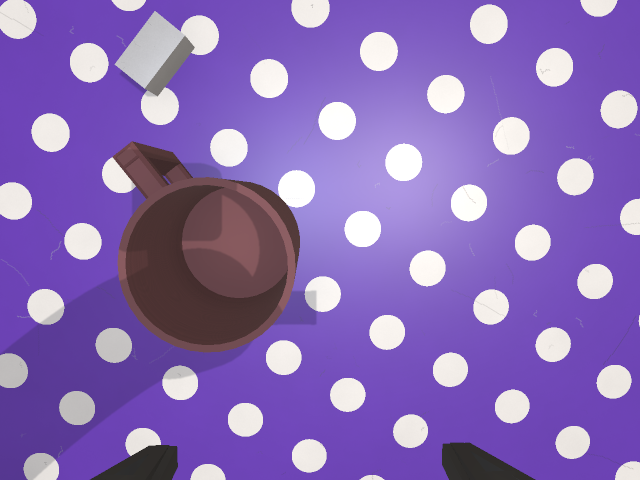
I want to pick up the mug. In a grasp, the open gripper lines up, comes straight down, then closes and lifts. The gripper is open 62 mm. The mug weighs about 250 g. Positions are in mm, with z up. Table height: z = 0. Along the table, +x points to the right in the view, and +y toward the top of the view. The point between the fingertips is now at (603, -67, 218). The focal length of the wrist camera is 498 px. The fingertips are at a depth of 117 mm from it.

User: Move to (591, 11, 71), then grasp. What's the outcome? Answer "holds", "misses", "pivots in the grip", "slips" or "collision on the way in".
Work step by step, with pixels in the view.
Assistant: Open fingertips: (226, 159) and (347, 159)
Their height above the table: 71 mm
Way in: clear.
Between the pads: nothing. They close 8 mm to the side of it.
Answer: misses
